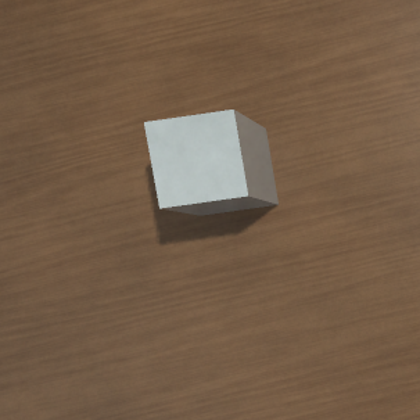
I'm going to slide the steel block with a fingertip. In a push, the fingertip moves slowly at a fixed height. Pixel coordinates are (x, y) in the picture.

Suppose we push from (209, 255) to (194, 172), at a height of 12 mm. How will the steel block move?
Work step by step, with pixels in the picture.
In the picture, it goes mostly up.
The center of mass is at (215, 166). Projected to the push's height, it's at (220, 167).
The push's line passes left of the center of mass.
Pushing up, left of the center of mass, turns it clockwise.
Answer: It slides, and turns clockwise by about 25° (seen from above).
